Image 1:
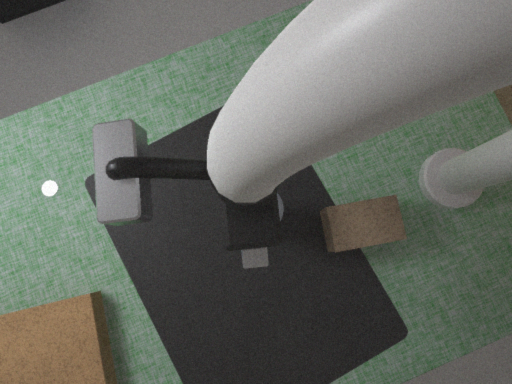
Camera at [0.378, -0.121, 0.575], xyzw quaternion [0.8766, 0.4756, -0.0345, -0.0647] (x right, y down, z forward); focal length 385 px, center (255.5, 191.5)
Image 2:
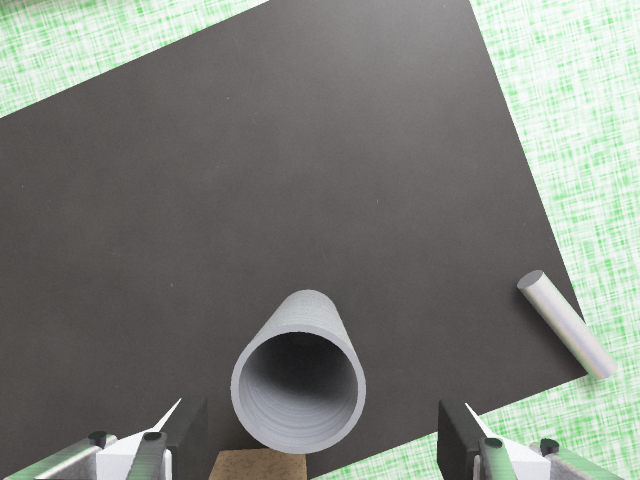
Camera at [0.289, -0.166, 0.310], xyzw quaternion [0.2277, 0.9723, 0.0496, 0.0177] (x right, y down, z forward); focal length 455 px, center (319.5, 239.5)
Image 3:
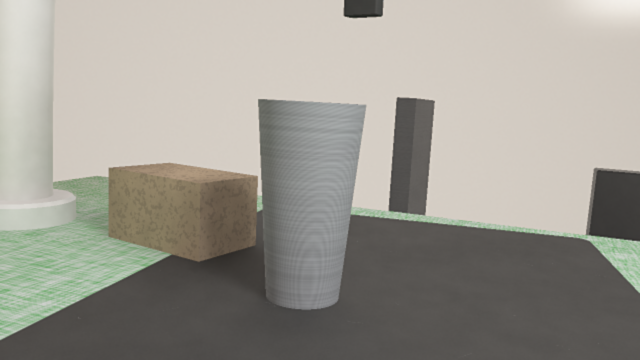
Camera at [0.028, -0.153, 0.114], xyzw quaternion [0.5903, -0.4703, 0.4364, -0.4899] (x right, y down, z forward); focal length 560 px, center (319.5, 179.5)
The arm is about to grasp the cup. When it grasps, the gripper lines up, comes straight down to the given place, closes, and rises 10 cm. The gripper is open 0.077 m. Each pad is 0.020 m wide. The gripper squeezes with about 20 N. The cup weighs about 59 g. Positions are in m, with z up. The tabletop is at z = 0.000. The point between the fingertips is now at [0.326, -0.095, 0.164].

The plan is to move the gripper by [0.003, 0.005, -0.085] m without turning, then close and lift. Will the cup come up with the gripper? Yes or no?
No

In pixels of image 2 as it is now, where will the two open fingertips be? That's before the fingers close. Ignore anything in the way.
[249, 354] and [396, 357]
